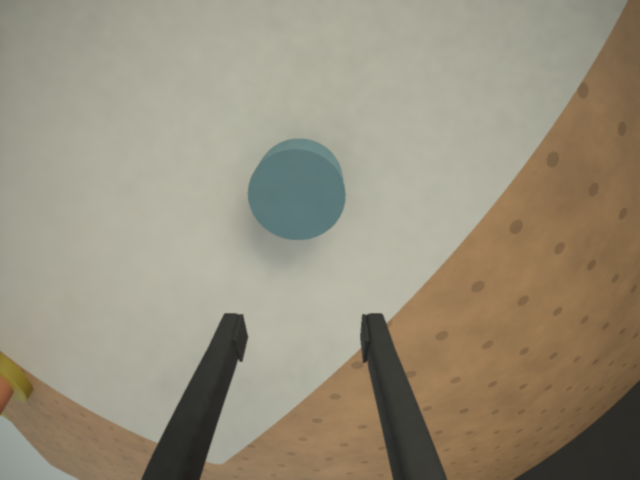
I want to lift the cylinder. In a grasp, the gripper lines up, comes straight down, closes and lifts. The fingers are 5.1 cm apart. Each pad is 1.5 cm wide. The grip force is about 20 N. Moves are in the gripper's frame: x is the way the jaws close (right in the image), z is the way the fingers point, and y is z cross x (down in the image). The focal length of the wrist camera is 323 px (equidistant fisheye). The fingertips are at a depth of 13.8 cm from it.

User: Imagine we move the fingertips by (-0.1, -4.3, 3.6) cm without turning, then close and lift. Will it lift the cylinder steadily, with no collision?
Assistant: Yes

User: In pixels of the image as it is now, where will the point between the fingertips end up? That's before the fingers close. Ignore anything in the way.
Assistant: (300, 202)

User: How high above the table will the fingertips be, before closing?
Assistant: 0.8 cm

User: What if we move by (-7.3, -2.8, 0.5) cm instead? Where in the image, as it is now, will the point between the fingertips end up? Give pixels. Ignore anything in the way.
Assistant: (139, 267)

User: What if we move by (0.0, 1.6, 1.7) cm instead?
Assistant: (305, 324)
